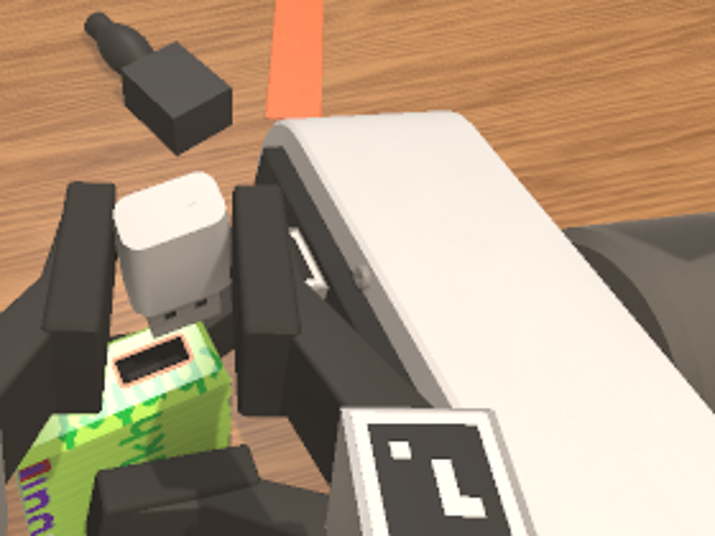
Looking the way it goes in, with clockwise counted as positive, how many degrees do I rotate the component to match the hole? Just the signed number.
-4
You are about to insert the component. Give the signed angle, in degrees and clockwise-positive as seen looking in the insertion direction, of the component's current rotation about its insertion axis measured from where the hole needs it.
+4°
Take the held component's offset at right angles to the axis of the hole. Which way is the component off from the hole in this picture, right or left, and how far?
Right, 5.6 mm
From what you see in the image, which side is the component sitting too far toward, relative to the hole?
The right
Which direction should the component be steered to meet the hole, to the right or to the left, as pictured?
It should be steered to the left.
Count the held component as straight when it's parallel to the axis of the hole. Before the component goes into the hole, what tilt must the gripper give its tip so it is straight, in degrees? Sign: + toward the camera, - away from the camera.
+8°
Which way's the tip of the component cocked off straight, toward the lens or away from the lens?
Away
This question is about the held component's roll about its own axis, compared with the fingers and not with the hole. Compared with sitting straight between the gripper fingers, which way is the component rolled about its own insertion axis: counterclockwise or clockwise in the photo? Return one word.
counterclockwise
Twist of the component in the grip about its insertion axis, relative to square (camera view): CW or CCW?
CCW
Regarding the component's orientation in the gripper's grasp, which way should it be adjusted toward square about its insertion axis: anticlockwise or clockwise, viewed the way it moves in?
Clockwise
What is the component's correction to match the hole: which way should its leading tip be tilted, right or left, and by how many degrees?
Left, 3 degrees
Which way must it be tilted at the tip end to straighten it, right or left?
left
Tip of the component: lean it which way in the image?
Left
